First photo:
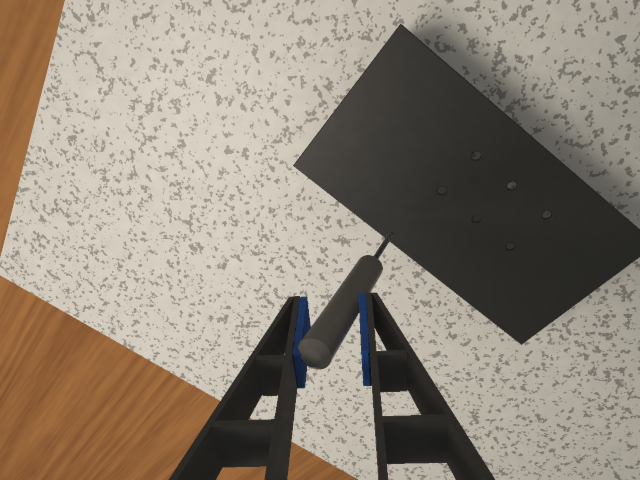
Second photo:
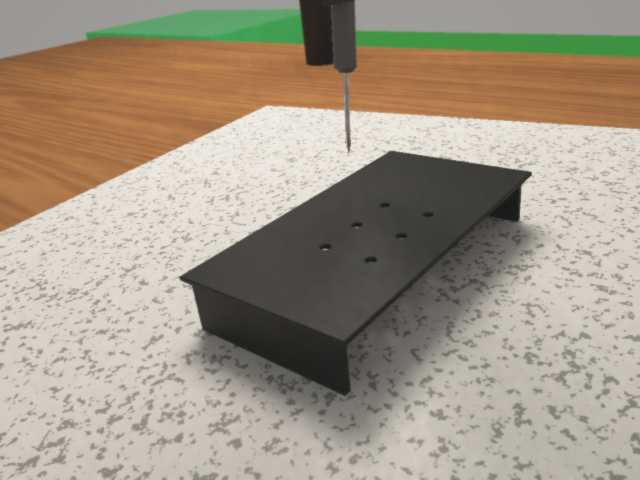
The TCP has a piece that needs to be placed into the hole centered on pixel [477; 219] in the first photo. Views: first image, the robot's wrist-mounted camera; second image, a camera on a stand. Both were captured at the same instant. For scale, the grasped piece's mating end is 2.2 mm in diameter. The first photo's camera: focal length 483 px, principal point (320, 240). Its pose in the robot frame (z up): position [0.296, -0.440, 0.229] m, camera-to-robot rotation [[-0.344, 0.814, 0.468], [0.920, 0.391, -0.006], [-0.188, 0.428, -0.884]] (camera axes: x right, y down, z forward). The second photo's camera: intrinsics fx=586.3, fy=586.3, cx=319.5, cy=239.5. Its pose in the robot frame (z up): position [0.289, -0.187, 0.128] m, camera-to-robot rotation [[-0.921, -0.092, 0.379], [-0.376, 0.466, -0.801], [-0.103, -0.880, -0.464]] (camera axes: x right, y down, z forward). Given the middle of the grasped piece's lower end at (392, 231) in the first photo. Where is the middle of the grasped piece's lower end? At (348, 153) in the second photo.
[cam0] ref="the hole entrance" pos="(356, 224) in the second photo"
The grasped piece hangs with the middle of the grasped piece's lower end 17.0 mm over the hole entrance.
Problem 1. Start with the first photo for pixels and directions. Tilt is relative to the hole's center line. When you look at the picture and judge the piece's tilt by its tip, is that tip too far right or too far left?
The tip is too far right.
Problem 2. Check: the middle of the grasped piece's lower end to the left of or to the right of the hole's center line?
Left
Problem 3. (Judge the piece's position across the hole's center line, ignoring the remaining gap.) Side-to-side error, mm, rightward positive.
-35.9 mm
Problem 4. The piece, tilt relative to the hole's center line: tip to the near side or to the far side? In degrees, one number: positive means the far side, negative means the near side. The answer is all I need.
4.0
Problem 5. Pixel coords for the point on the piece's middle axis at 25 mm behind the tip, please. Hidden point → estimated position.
(377, 255)
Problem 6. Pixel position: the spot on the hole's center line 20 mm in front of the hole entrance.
(481, 238)
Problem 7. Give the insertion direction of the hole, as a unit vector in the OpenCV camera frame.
[0.19, -0.43, 0.88]
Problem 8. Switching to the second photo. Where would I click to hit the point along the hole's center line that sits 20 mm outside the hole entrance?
(353, 177)
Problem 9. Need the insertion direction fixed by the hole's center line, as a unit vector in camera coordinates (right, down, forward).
[0.10, 0.88, 0.46]
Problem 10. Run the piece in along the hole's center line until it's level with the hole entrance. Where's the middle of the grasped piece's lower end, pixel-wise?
(351, 189)
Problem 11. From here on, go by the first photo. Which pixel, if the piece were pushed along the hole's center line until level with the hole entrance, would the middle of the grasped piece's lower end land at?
(394, 216)
